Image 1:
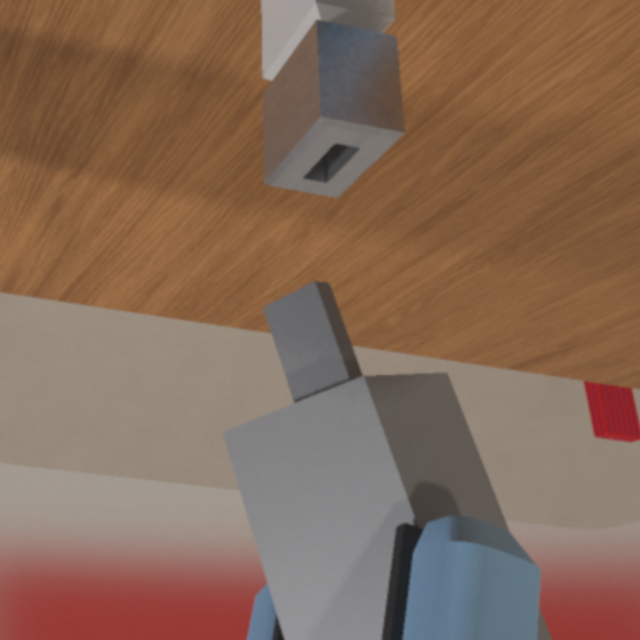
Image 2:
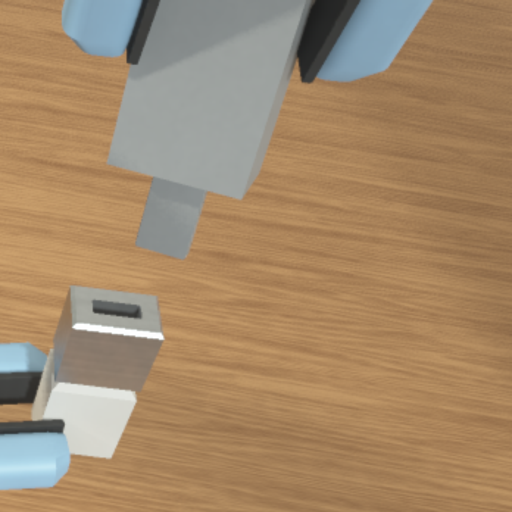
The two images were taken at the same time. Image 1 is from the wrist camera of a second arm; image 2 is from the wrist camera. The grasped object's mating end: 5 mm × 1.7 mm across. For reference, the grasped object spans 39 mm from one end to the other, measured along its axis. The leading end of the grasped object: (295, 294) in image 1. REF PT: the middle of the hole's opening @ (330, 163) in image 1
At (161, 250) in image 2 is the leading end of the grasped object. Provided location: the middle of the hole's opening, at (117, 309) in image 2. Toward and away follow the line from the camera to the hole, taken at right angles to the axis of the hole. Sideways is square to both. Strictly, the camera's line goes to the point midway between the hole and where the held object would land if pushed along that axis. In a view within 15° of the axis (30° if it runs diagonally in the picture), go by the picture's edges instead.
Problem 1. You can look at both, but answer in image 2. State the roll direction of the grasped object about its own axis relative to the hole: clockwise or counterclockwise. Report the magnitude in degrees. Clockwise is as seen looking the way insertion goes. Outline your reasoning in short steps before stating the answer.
Across its tip, its midline runs from (136, 243) to (186, 257)
Matched to the hole, that would run from (136, 246) to (186, 253)
So it's rolled about 25° clockwise
Final answer: Clockwise, 25°
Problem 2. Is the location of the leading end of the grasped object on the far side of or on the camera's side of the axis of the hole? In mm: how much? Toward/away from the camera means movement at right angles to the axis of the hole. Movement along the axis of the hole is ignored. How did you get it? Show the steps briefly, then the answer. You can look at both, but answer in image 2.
Image 2: tip at (161, 250), hole at (117, 309)
Image 1: tip at (295, 294), hole at (330, 163)
Let g be the gap along the axis, d the offset away from image 2's camera, and s the offset to the right in image 2
s ≈ 2.0 mm
In image 2 it looks 6.8 mm out along the axis: 0.74 g + 0.67 d - 0.01 s = 6.8
In image 1 it looks -2.9 mm across the axis (right is positive): 0.68 d - 0.74 s = -2.9
Solving: g = 11.1 mm, d = -2.1 mm
Final answer: Camera's side, 2.1 mm
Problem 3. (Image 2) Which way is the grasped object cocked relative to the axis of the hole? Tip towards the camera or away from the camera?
Towards
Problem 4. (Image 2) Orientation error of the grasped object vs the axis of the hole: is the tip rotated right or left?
Right
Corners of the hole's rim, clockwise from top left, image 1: (334, 142), (361, 148), (327, 183), (302, 178)
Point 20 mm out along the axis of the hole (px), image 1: (342, 412)
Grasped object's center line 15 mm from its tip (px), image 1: (365, 497)
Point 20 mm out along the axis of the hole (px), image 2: (174, 157)
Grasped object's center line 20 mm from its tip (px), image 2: (222, 38)
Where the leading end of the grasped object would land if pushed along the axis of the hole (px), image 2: (130, 328)
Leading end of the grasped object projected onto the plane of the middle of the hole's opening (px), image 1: (291, 165)
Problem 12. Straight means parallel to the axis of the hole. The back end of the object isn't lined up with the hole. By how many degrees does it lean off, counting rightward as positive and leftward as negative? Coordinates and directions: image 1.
+16°
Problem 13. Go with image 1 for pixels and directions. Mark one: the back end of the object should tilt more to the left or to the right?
left
